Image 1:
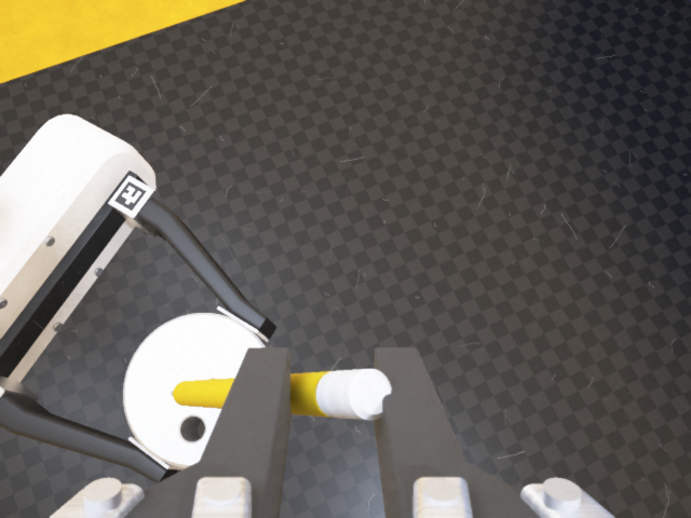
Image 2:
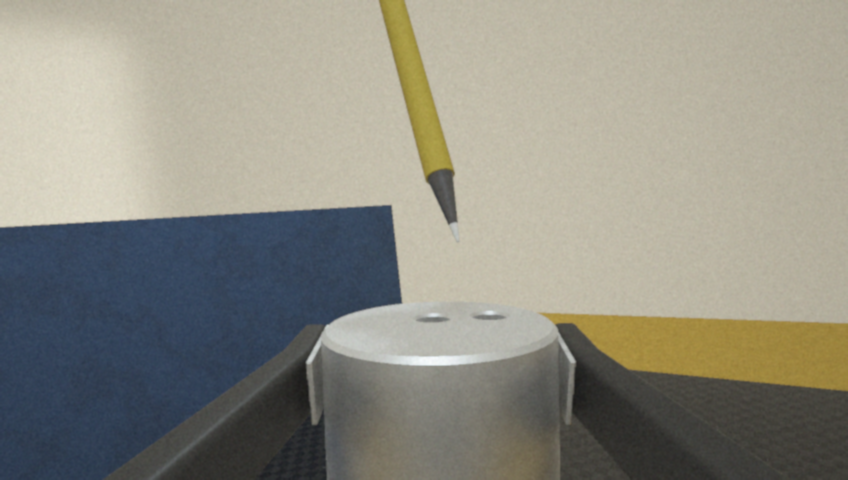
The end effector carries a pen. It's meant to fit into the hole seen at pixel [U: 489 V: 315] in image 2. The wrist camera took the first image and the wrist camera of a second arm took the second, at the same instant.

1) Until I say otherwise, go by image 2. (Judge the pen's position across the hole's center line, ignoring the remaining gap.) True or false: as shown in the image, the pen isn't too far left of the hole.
False
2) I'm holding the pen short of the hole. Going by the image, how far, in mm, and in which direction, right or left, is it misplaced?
8 mm, left
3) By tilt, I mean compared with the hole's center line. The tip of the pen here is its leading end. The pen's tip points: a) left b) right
b
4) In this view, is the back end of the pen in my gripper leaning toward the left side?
Yes
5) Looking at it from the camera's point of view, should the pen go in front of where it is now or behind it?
behind
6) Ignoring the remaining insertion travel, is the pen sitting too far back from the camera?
No.
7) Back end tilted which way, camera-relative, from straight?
Away from the camera.
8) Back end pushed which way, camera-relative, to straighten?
Toward the camera.
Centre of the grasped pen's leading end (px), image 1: (171, 393)
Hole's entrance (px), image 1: (192, 429)
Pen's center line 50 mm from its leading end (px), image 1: (210, 393)
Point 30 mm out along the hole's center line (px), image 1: (173, 429)
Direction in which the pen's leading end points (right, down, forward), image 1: [-0.47, 0.20, 0.86]
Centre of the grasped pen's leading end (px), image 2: (458, 241)
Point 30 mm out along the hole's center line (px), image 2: (487, 211)
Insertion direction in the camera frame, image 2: [0.03, 1.00, 0.06]
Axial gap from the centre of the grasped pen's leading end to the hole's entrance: 2.2 cm
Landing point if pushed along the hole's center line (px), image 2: (460, 324)
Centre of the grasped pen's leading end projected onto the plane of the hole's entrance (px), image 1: (184, 396)
